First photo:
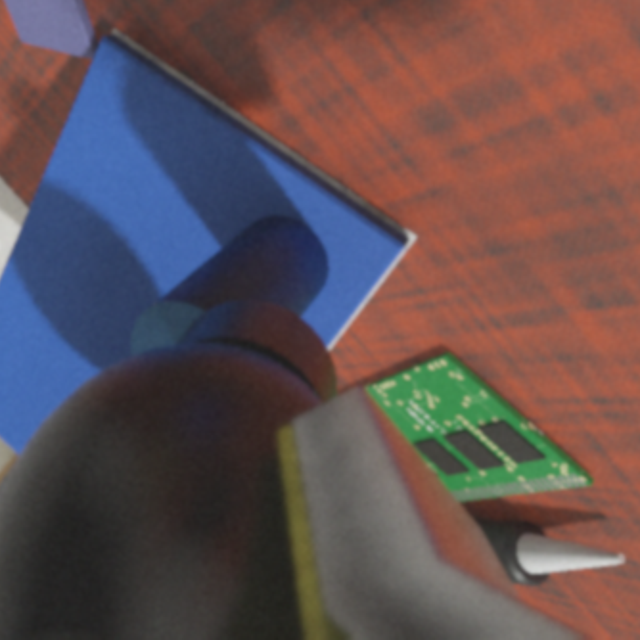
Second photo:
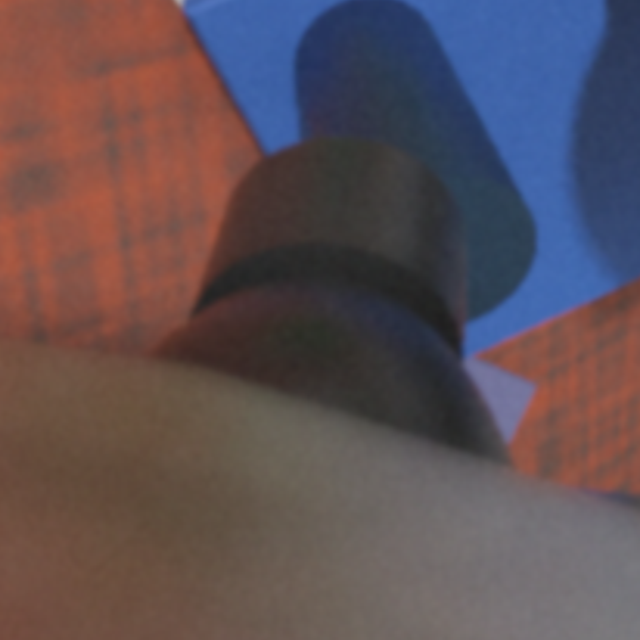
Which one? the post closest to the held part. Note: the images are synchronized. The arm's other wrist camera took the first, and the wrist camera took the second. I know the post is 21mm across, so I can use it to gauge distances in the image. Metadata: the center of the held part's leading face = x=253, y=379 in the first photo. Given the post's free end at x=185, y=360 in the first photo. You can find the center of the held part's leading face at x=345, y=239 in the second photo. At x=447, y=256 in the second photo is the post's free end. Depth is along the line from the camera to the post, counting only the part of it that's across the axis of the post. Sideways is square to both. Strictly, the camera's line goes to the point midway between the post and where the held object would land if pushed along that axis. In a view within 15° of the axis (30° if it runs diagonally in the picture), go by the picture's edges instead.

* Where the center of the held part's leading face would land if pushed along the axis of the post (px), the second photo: x=339, y=219
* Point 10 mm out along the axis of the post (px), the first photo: x=155, y=391
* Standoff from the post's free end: 4 mm
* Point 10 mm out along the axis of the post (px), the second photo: x=471, y=314
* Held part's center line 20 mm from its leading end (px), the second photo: x=321, y=374
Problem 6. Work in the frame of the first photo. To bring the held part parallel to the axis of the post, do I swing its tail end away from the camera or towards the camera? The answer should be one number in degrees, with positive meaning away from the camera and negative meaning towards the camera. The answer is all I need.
15
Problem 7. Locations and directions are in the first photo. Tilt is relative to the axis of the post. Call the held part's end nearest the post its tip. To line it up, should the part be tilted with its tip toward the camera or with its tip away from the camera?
Tilt it 15° with its tip toward the camera.
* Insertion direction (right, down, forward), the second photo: [-0.24, -0.50, 0.83]
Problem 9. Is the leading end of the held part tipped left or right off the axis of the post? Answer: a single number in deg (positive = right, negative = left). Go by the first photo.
-5
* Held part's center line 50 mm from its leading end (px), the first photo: x=163, y=594
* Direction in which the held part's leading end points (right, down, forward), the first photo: [0.25, -0.12, 0.96]
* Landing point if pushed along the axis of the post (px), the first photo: x=262, y=368
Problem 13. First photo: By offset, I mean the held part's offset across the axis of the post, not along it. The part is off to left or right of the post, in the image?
Right
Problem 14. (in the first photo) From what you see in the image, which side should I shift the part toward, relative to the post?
The left
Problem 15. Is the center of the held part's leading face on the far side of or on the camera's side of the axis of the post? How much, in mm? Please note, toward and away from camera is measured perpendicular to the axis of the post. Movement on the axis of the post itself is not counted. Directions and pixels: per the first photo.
Camera's side, 9 mm
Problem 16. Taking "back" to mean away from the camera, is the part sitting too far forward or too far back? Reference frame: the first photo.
too far forward
